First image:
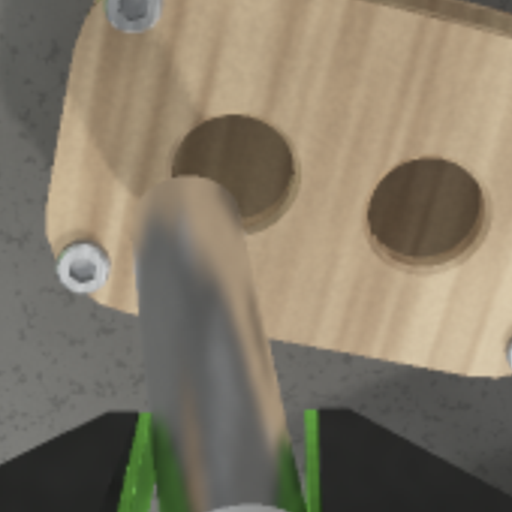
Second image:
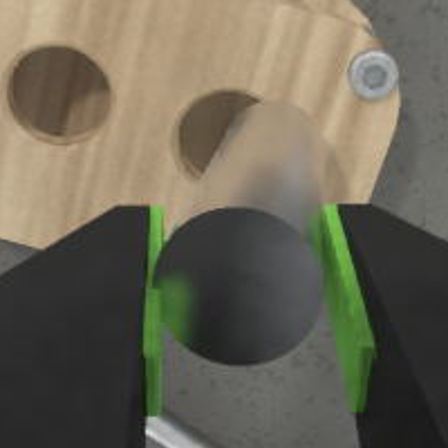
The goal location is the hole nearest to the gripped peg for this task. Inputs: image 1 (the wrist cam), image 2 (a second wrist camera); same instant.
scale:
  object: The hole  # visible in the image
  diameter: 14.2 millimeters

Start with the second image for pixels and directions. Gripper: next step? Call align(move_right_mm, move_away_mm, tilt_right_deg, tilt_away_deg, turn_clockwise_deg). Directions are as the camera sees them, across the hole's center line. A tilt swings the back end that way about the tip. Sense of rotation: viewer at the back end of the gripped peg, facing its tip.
align(-5.6, 2.3, 5, 12, 0)
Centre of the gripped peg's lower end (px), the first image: [185, 222]
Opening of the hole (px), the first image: [233, 174]
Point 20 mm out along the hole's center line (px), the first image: [236, 244]
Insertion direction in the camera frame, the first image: [-0.08, -0.56, 0.83]
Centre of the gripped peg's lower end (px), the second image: [274, 148]
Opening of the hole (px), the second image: [229, 144]
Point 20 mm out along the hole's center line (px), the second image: [228, 215]
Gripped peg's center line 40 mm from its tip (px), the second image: [246, 254]
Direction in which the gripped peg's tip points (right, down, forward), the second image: [0.15, -0.12, 0.98]
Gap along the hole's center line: 7.4 mm
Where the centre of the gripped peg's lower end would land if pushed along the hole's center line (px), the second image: [272, 126]
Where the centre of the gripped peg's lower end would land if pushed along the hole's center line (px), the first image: [186, 198]
